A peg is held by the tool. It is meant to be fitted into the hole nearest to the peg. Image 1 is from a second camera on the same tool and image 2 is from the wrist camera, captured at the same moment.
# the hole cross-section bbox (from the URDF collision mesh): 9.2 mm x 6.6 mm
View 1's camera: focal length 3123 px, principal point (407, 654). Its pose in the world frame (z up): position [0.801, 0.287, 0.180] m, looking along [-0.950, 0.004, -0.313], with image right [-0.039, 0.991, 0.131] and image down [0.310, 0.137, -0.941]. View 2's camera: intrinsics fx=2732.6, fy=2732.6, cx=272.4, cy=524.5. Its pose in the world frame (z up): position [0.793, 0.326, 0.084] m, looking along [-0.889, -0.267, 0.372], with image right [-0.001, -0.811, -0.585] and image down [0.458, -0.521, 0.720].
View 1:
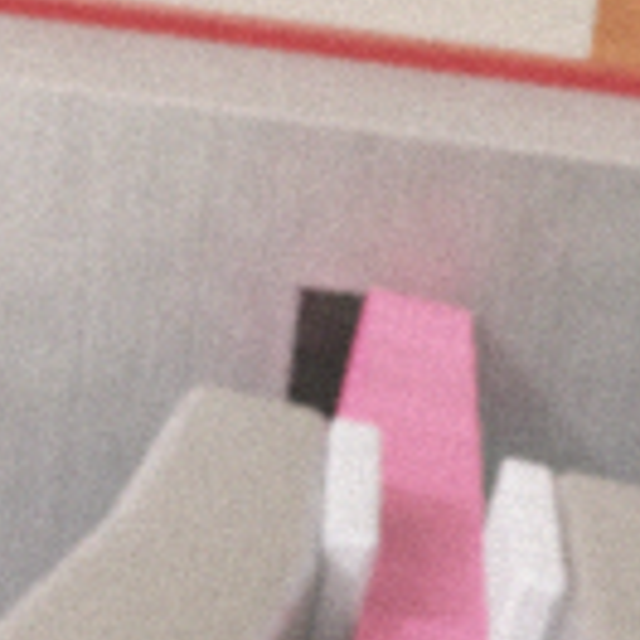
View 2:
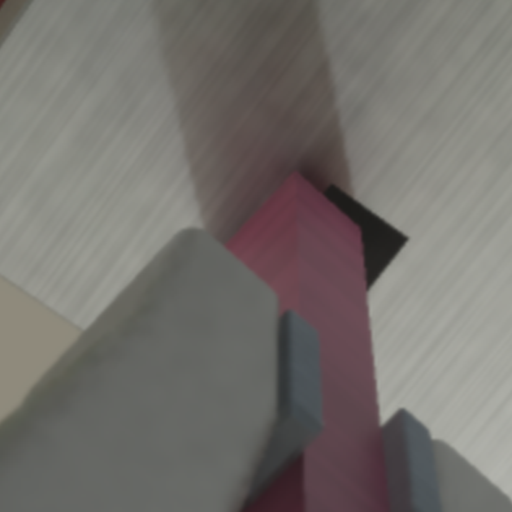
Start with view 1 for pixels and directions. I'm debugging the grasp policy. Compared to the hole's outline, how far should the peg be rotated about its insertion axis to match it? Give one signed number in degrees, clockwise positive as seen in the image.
-7°

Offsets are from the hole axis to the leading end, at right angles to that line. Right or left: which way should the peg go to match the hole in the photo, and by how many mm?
Left, 3.4 mm

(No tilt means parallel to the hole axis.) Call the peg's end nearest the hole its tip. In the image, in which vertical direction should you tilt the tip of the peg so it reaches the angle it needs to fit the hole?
Down

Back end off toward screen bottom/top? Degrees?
Toward screen bottom, 4°
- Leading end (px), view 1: (402, 366)
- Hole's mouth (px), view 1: (345, 367)
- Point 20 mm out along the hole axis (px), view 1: (340, 453)
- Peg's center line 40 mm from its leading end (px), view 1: (401, 614)
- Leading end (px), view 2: (284, 243)
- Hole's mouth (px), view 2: (330, 262)
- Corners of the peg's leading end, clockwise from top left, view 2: (295, 169), (360, 227), (274, 316), (209, 260)
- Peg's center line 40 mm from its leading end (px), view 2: (287, 455)
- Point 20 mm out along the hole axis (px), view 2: (323, 375)
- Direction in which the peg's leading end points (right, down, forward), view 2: [0.00, -0.38, 0.92]
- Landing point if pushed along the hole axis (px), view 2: (285, 241)
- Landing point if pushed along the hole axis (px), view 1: (402, 364)

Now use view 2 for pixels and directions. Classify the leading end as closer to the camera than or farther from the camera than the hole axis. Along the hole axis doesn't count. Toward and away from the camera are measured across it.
Closer

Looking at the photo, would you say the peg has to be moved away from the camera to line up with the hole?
Yes
